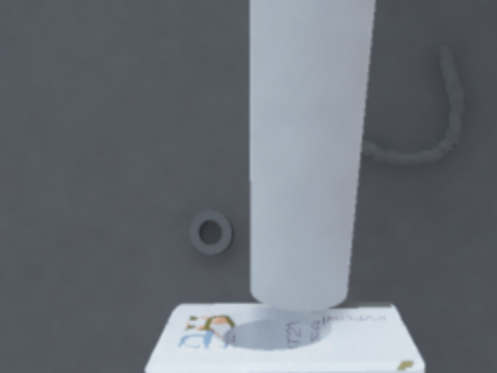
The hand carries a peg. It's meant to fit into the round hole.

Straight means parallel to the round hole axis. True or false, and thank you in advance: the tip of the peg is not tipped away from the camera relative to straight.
False
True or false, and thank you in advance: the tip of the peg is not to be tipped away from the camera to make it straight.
True
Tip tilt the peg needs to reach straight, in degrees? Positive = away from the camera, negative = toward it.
-7°
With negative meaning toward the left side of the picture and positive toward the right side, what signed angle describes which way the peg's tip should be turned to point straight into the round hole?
+2°
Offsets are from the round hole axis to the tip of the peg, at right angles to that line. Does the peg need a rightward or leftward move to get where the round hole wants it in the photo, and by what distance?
Leftward, 5.6 mm
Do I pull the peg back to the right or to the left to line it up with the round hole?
left
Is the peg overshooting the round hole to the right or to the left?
right
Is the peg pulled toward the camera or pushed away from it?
pushed
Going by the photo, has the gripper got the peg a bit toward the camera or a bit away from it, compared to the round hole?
A bit away from the camera, 8.0 mm.
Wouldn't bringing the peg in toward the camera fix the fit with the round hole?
Yes
